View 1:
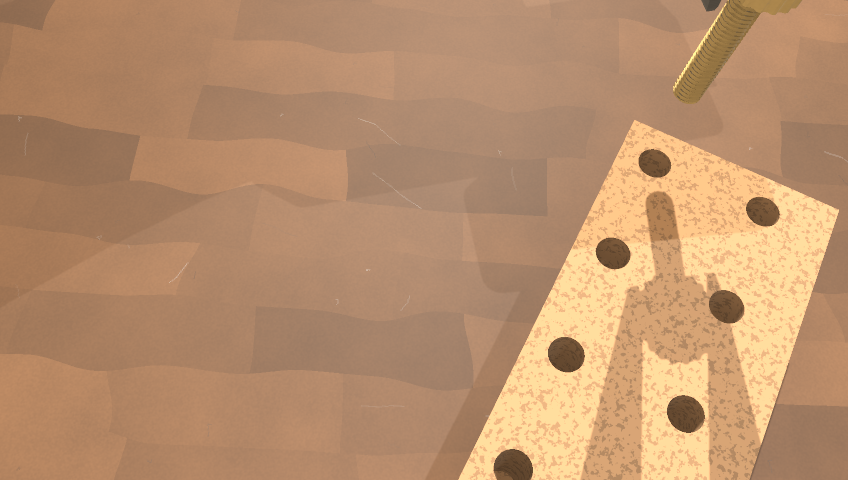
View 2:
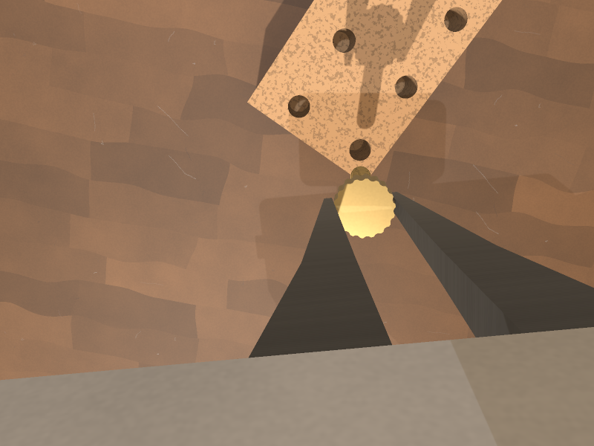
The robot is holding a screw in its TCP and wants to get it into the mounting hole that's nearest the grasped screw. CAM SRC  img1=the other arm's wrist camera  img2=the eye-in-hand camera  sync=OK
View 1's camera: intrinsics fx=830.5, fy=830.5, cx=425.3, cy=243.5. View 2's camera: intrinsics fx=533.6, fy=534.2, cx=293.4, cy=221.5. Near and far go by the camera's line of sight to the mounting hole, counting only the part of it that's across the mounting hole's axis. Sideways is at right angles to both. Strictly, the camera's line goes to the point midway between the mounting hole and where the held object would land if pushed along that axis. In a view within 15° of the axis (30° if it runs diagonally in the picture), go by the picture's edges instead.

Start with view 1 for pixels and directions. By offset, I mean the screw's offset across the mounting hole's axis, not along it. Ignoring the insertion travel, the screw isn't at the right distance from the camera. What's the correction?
Bring it closer to the camera.
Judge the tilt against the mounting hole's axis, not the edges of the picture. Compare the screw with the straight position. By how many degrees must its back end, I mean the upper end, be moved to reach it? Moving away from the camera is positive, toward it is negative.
-3.6°
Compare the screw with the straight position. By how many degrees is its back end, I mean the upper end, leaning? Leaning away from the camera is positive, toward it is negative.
+3.6°
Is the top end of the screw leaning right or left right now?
Right
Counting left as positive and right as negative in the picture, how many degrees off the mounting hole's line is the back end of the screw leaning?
-3.5°
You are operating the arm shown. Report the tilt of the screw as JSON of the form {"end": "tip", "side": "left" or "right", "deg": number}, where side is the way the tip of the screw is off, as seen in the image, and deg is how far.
{"end": "tip", "side": "left", "deg": 3.5}
